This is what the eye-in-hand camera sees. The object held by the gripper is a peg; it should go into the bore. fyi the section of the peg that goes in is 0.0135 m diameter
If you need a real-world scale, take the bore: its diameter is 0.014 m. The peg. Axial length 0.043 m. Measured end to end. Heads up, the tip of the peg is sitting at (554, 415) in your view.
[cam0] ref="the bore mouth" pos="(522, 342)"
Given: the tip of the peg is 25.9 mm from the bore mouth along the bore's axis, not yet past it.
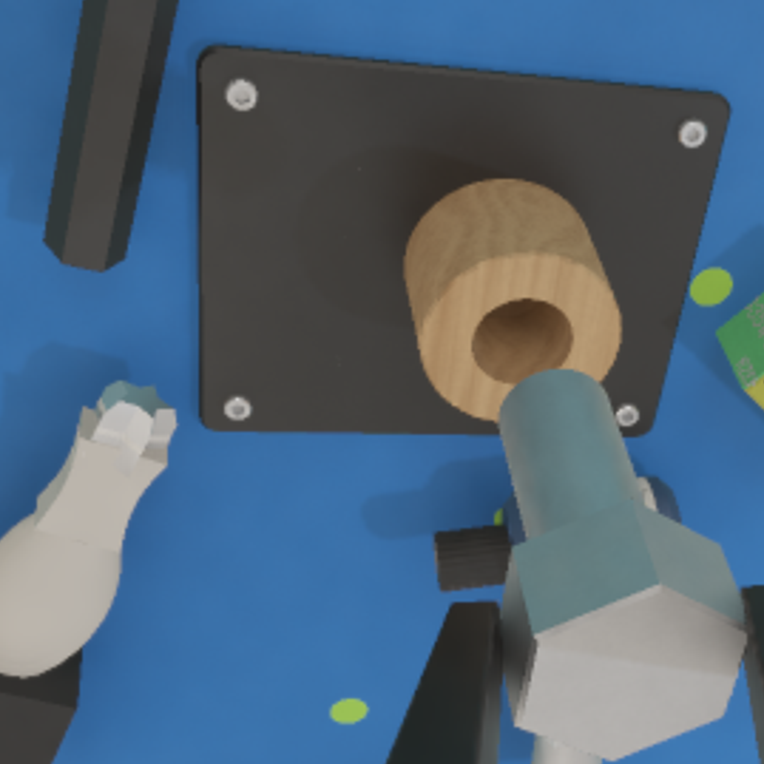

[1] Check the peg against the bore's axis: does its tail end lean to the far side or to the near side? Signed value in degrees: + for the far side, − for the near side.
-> 0
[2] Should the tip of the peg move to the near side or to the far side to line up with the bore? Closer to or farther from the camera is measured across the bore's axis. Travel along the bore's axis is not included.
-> Far side
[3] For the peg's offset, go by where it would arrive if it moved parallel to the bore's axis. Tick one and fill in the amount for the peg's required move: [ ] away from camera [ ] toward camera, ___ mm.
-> Away from camera, 7.1 mm
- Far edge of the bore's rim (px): (535, 382)
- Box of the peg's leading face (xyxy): [498, 368, 609, 458]
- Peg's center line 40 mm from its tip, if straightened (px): (629, 658)
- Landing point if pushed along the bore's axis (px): (518, 298)
